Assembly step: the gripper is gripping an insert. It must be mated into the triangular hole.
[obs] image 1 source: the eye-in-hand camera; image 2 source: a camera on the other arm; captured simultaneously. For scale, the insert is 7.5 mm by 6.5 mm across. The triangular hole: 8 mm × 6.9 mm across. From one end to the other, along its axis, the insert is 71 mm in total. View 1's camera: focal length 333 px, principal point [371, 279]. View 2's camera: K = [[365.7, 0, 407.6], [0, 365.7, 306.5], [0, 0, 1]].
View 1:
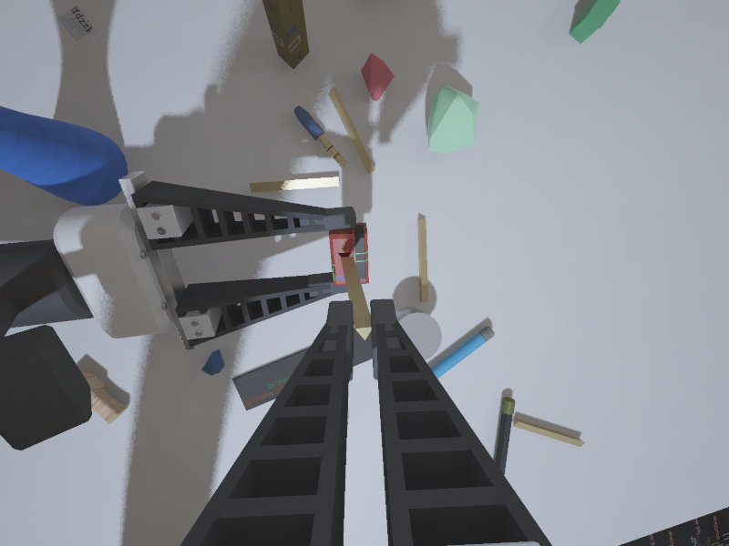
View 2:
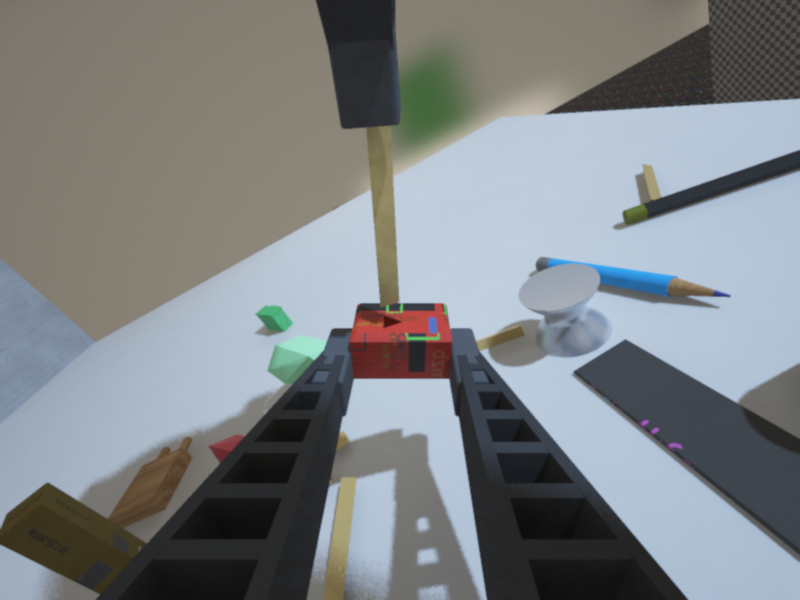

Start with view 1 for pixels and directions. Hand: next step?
Swing the insert's tail end 6° left and 2° away from the camera, pivoting on its tip. Move the insert 2 mm left and 1 mm away from the camera. Then push it straight in.
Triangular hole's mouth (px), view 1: [344, 256]
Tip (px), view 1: [347, 260]
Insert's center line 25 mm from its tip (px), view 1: [351, 279]
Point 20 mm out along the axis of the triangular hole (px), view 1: [344, 271]
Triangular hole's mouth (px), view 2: [390, 321]
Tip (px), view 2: [387, 302]
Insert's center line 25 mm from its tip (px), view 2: [382, 233]
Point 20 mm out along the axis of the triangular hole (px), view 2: [388, 273]
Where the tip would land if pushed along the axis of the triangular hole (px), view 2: [387, 319]
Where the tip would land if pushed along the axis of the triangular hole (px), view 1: [347, 254]
